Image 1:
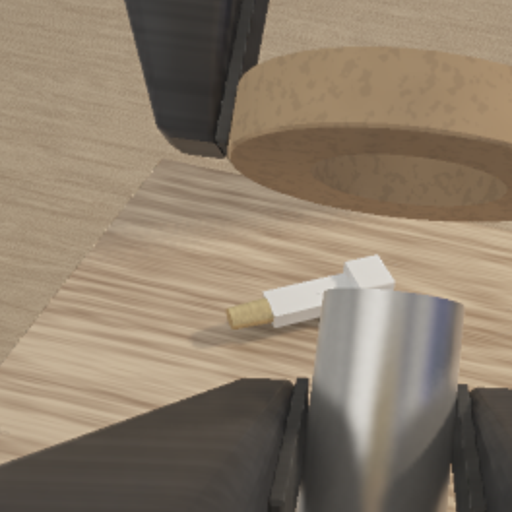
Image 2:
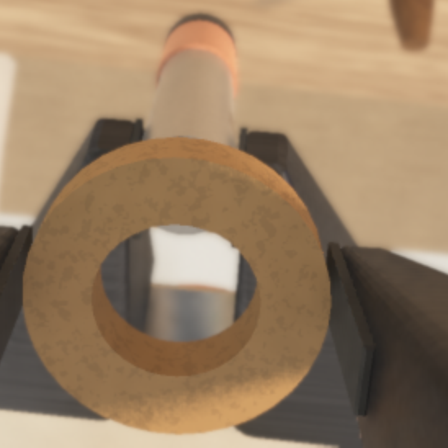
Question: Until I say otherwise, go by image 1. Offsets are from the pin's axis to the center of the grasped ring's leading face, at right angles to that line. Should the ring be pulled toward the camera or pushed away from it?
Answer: pushed
